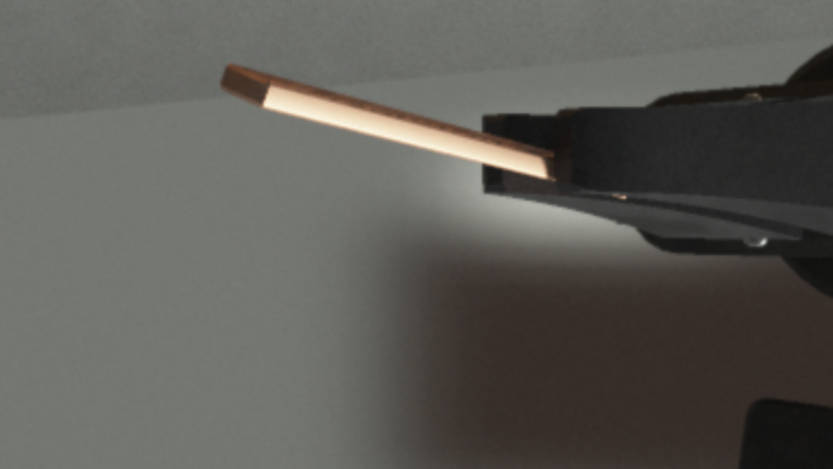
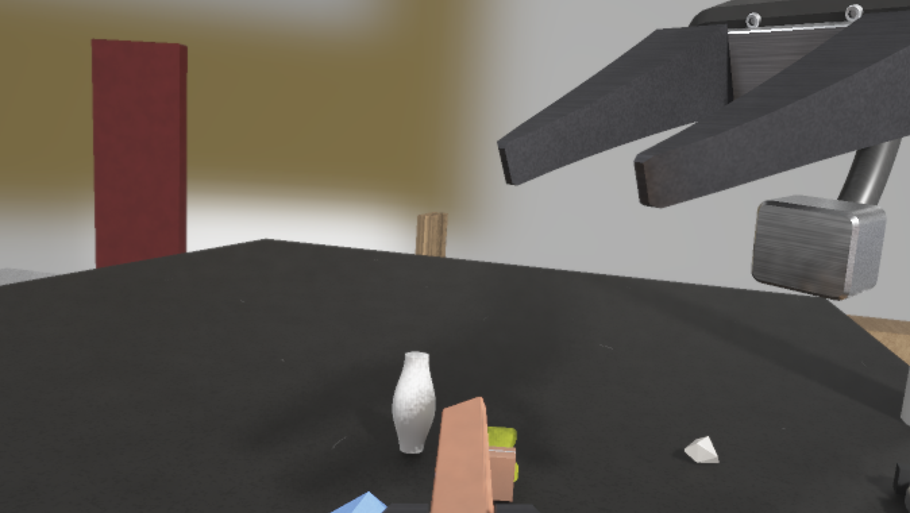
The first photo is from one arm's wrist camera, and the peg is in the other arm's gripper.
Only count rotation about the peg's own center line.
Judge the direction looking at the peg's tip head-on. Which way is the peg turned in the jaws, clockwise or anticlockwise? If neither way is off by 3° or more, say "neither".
clockwise
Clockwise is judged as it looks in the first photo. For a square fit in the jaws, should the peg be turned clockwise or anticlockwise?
anticlockwise
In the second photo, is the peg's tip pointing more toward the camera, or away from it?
away
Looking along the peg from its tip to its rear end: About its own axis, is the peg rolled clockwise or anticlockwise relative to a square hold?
clockwise
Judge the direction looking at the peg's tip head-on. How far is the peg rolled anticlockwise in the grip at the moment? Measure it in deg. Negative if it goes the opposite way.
-21
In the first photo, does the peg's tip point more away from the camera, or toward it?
toward
